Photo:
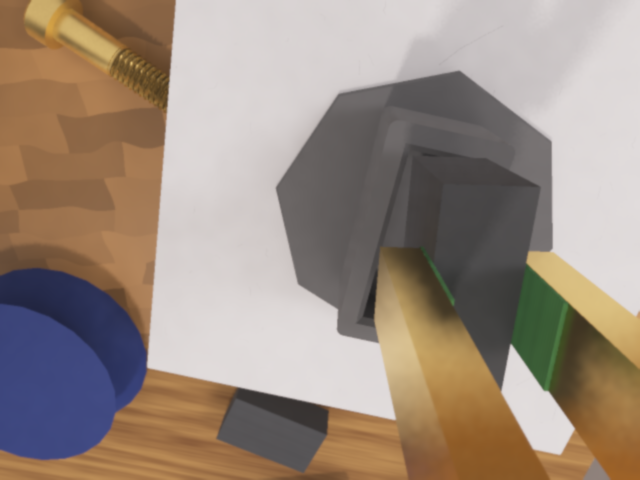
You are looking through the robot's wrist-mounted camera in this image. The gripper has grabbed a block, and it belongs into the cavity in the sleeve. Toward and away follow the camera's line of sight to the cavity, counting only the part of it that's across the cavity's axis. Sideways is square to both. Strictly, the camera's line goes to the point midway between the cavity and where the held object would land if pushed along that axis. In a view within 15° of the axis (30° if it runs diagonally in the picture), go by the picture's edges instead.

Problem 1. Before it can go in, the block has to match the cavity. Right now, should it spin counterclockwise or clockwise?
clockwise

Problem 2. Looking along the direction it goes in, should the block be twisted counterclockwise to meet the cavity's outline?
No.

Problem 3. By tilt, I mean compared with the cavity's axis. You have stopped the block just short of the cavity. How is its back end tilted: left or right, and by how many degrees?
Right, 5°

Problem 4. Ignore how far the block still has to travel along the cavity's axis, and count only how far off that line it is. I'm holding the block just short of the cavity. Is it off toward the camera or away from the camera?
It's off toward the camera.

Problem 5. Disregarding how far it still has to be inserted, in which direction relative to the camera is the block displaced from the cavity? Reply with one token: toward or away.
toward

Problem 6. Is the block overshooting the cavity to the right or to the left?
right
